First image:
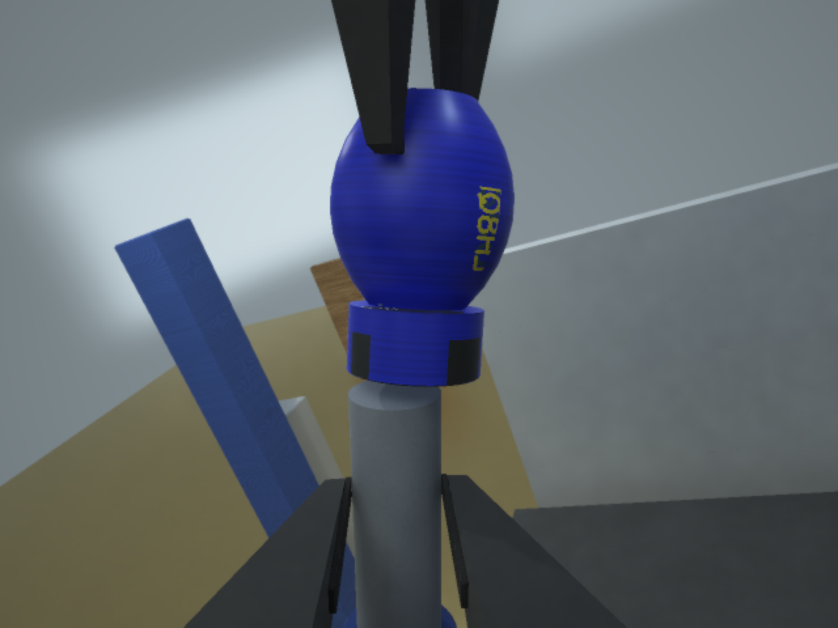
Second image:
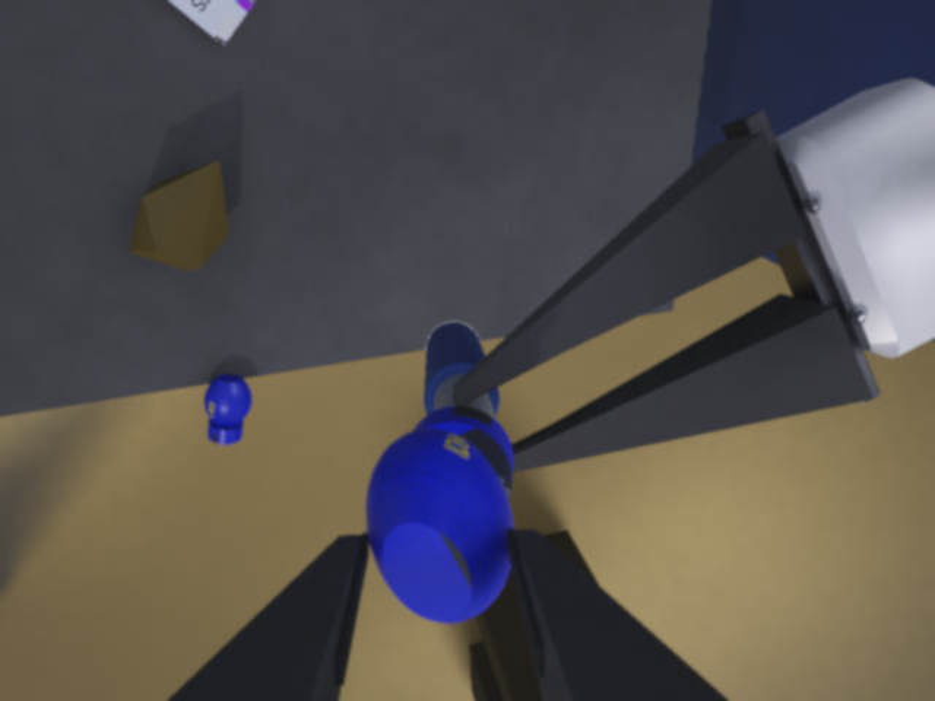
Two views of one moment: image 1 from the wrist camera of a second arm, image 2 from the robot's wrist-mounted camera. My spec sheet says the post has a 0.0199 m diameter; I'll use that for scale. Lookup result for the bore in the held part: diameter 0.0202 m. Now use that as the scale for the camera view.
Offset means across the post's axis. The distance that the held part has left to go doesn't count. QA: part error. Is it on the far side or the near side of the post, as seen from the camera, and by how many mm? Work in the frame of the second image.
Near side, 3.2 mm
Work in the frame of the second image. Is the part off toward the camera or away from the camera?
toward the camera
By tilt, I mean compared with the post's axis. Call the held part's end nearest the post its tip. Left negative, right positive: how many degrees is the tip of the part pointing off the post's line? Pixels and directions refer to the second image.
8°
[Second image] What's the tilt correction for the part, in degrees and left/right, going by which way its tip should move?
8° left
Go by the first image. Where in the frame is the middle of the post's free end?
[394, 392]
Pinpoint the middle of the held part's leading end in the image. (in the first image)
[413, 371]
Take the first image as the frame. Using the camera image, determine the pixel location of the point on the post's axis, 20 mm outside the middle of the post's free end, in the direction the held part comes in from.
[393, 300]
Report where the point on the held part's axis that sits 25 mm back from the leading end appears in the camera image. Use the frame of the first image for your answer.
[419, 255]
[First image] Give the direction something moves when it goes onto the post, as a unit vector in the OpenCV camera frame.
[0.01, 0.97, 0.23]
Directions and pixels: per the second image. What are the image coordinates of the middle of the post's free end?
[471, 461]
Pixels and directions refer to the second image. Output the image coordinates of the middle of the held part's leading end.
[459, 457]
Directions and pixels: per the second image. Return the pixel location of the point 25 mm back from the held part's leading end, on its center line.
[448, 497]
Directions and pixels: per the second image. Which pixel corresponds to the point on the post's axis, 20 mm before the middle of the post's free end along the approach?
[476, 491]
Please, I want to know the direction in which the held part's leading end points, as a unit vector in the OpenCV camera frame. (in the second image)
[0.09, -0.20, 0.98]
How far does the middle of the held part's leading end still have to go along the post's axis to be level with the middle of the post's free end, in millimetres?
3.9 mm
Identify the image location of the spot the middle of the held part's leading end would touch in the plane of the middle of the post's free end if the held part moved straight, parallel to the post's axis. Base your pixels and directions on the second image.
[458, 452]
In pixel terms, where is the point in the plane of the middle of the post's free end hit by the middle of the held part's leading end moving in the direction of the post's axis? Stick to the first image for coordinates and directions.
[413, 388]
